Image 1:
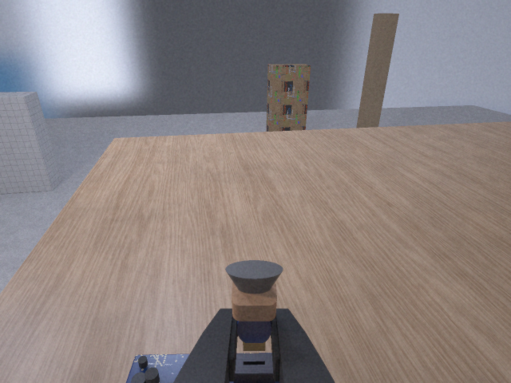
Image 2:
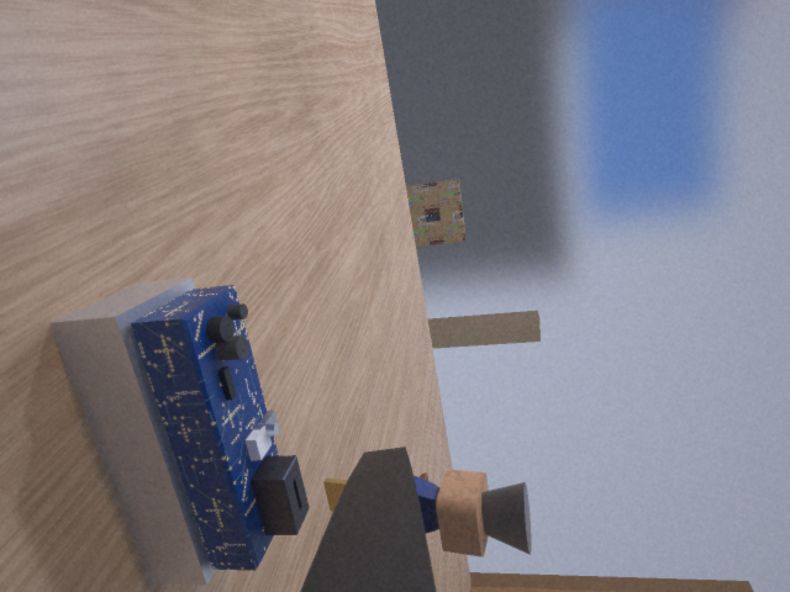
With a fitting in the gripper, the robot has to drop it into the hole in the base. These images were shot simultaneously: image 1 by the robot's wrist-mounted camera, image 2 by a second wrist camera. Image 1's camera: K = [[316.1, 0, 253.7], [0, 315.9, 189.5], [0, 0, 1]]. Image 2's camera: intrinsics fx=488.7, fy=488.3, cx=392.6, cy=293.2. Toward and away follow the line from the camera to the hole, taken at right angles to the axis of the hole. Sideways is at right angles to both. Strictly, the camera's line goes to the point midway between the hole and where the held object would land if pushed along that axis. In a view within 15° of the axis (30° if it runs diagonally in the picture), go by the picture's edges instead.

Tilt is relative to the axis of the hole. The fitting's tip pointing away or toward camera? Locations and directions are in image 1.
away
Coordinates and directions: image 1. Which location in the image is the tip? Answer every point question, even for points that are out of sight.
(254,349)
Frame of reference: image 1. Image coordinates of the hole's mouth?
(254,363)
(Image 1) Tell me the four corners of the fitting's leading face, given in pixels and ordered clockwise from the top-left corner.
(243,347), (264,347), (264,351), (243,351)
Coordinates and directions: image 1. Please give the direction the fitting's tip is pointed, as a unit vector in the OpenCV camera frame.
[0.00, 0.81, 0.59]
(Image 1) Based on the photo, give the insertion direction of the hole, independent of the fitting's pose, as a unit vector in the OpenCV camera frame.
[-0.01, 0.90, 0.44]
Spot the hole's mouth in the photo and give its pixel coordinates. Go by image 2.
(297,494)
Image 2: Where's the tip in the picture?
(328,494)
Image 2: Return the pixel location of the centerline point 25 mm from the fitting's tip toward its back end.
(405,504)
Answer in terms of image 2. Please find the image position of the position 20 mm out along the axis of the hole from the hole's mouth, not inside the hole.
(360,494)
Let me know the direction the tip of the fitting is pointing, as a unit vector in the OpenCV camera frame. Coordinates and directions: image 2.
[-0.93, 0.04, 0.37]
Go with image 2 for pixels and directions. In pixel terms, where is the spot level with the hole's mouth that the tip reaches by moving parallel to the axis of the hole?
(297,494)
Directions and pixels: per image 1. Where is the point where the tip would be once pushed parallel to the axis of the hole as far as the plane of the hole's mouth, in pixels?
(254,362)
